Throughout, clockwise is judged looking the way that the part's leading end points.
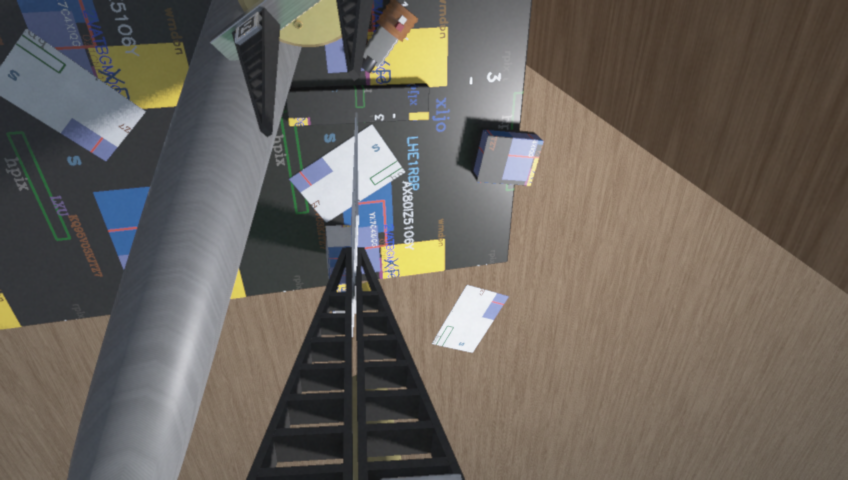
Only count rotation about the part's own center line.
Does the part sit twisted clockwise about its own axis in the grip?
Yes
